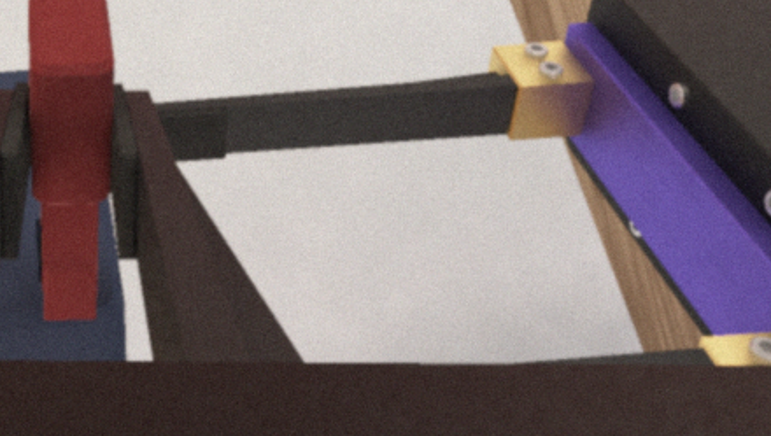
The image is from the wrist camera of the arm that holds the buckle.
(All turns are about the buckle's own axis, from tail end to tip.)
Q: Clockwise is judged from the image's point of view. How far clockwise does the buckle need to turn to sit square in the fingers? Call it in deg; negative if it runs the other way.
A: +2.6
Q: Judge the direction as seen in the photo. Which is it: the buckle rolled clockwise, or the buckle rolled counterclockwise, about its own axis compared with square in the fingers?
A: Counterclockwise
